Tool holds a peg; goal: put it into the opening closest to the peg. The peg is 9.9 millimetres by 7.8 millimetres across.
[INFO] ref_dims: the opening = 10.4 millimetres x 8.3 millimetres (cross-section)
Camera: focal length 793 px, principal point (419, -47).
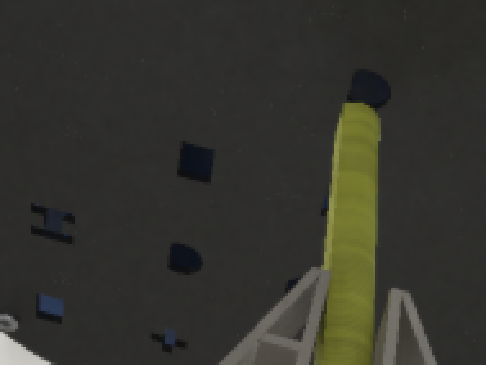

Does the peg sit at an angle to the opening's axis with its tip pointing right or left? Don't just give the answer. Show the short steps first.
Tip at (353, 119)
30 mm back along its center line: (345, 243)
If it were straight, that would be at (320, 238)
The difference has a component of 26.0 px right
At about 6.13 px/mm, that's 26.0 / 6.13 = 4.2 mm
Its back end leans asin(4.2 / 30) = 8° that way, so its tip points left
Answer: left
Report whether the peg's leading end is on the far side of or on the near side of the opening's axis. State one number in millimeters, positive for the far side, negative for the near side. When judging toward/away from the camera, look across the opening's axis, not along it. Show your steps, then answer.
Tip at (353, 119), opening at (365, 91)
Gap along the axis ≈ 11.1 mm
Pushed straight in, it lands at (363, 85)
Its miss has a component of 5.0 px to the near side
Scale that way ≈ 3.81 px/mm
Offset = 5.0 / 3.81 = 1.3 mm
Answer: -1.3
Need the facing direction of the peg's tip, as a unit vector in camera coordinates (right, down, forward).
[-0.03, -0.49, 0.87]
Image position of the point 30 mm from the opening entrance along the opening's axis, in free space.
(336, 195)
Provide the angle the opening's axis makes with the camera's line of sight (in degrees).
39 deg
